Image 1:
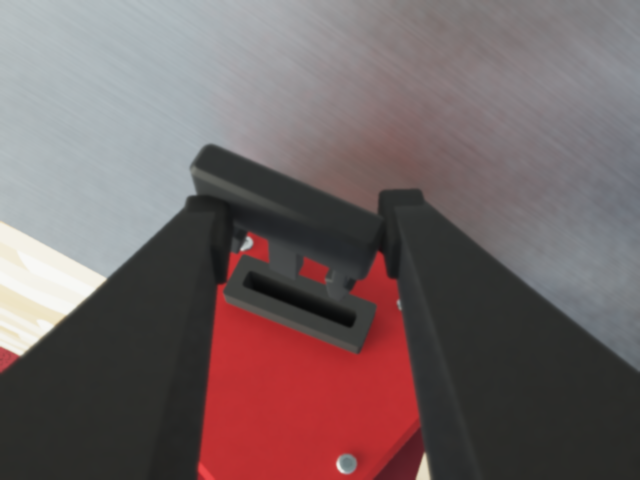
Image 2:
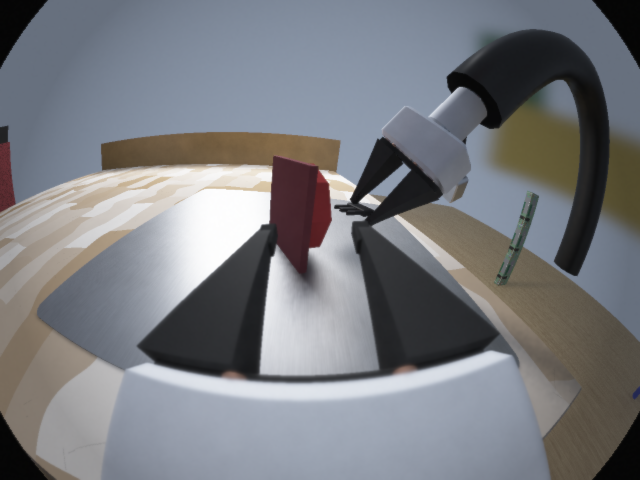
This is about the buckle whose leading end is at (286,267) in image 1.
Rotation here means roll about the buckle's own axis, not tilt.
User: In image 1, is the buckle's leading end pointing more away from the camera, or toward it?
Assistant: Away
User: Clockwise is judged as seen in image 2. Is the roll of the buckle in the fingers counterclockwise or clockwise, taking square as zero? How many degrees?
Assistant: 27° counterclockwise
